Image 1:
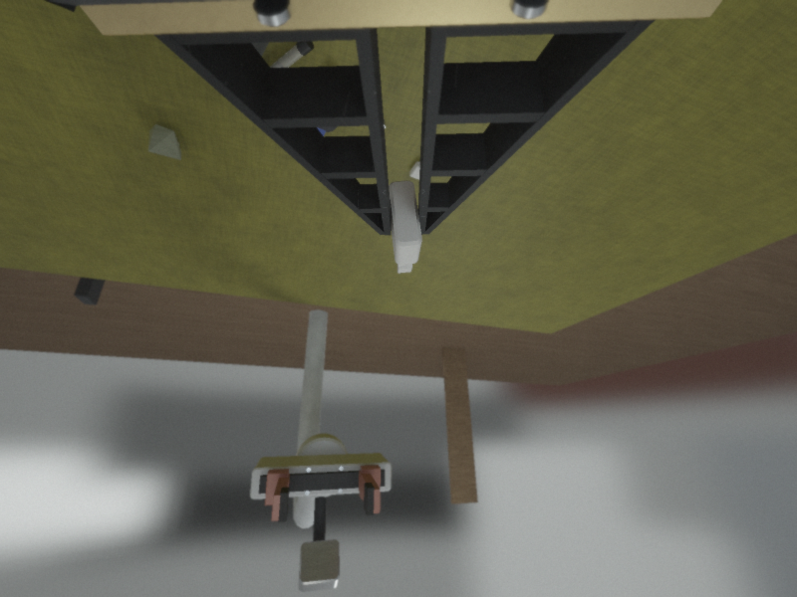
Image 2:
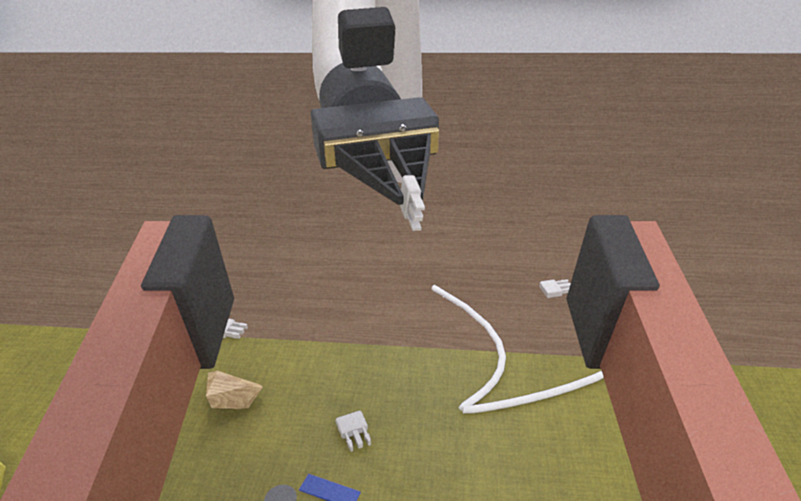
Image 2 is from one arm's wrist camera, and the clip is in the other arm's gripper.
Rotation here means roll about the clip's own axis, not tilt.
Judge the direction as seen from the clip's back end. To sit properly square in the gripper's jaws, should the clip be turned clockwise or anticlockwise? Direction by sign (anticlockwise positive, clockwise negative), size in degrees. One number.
-6
